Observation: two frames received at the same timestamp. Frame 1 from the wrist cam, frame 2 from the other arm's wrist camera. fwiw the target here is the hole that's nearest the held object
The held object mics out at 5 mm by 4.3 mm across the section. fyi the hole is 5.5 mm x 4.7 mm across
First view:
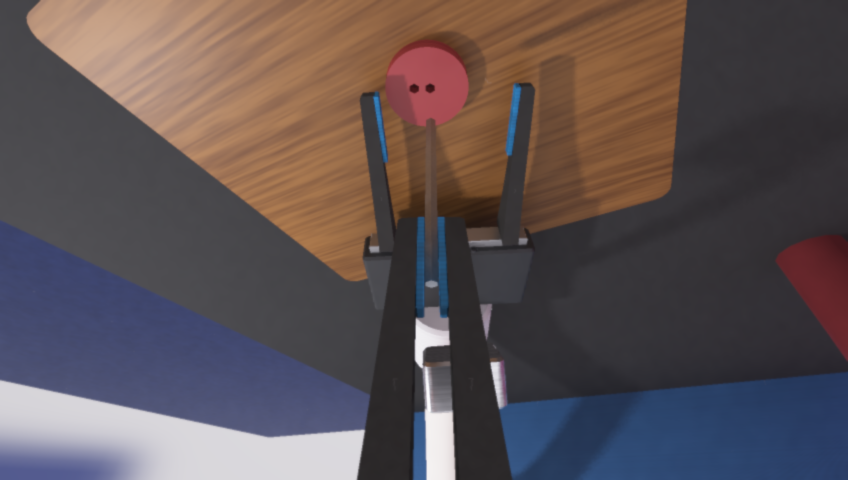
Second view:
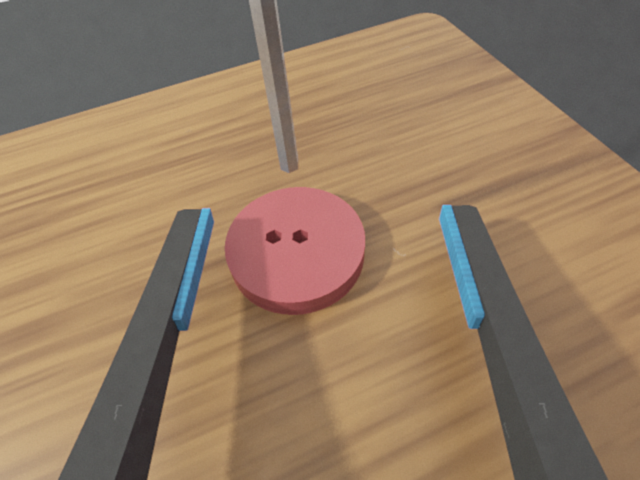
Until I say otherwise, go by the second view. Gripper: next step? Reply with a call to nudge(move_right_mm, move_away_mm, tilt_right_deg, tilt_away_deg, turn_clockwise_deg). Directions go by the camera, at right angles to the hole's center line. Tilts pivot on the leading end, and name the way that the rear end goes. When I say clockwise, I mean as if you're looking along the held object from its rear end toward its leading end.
nudge(-0.1, -0.1, 0, 0, 0)
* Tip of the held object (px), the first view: [430, 122]
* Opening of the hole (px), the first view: [430, 88]
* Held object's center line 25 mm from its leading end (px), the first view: [430, 157]
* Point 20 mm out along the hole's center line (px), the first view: [430, 110]
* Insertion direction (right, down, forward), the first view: [0.00, -0.79, 0.61]
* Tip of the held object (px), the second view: [289, 166]
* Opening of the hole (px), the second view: [300, 236]
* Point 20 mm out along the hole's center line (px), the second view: [293, 191]
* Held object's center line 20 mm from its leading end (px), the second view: [278, 98]
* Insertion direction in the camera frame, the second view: [0.06, 0.59, 0.81]
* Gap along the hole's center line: 29.1 mm
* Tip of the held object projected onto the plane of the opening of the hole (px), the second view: [300, 236]
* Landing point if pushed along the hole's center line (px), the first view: [430, 88]
